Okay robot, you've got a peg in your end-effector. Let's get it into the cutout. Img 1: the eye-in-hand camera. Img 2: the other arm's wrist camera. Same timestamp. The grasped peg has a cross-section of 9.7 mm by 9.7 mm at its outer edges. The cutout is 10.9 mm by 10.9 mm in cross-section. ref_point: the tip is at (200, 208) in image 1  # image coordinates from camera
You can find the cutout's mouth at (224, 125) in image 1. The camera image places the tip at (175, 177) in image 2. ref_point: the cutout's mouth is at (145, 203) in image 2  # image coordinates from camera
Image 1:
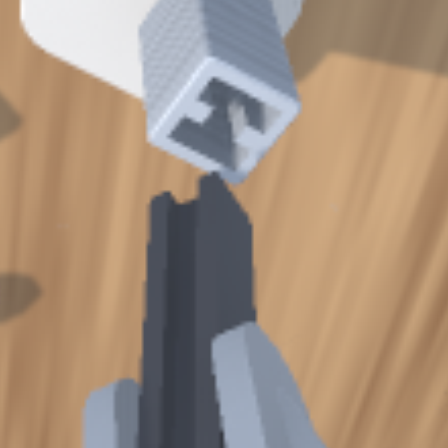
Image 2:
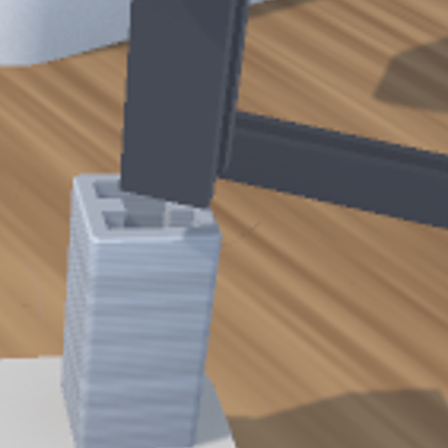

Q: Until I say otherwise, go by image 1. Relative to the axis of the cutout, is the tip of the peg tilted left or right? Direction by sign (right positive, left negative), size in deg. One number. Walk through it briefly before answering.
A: Tip at (200, 208)
30 mm back along its center line: (200, 385)
If it were straight, that would be at (223, 373)
The difference has a component of 24.9 px left
At about 9.14 px/mm, that's 24.9 / 9.14 = 2.7 mm
Its back end leans asin(2.7 / 30) = 5° that way, so its tip points right
Answer: 5
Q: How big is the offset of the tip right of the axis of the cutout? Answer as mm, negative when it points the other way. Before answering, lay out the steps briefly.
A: Tip at (200, 208), cutout at (224, 125)
Gap along the axis ≈ 8.0 mm
Pushed straight in, it lands at (195, 172)
Its miss has a component of 35.6 px left
Scale that way ≈ 7.55 px/mm
Offset = 35.6 / 7.55 = 4.7 mm
Answer: -4.7
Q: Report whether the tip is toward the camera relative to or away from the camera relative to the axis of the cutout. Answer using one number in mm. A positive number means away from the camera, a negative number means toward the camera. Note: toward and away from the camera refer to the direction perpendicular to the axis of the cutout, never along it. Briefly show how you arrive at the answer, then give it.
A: Image 1: tip at (200, 208), cutout at (224, 125)
Image 2: tip at (175, 177), cutout at (145, 203)
Let g be the gap along the axis, d the offset away from image 1's camera, and s the offset to the right in image 1
s ≈ -4.7 mm
In image 1 it looks 10.0 mm out along the axis: 0.55 g + 0.83 d + 0.02 s = 10.0
In image 2 it looks 3.1 mm out along the axis: 0.87 g - 0.28 d + 0.4 s = 3.1
Solving: g = 7.9 mm, d = 6.9 mm
Answer: 6.9
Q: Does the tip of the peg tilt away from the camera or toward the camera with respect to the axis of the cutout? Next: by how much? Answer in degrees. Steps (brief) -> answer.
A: If it were straight, the peg would be seen about 37° from end-on
It's seen about 41° from end-on
Its back end leans 41 - 37 = 4° away from the camera, so its tip points toward the camera
Answer: Toward, 4°
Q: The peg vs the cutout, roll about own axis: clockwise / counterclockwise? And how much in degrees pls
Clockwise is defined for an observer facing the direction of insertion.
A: Clockwise, 27°
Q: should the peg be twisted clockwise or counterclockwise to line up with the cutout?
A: counterclockwise
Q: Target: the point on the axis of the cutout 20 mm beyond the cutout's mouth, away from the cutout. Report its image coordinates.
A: (241, 217)
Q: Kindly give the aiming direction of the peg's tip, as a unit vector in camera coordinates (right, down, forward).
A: [0.08, -0.68, 0.73]
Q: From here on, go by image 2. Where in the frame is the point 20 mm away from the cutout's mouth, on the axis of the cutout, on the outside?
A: (161, 40)
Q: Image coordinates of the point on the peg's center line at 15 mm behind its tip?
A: (187, 52)
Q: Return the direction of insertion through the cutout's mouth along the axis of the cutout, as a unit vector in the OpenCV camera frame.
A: [-0.06, 0.80, 0.59]
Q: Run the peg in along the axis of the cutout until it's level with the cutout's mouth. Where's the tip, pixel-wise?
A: (168, 241)
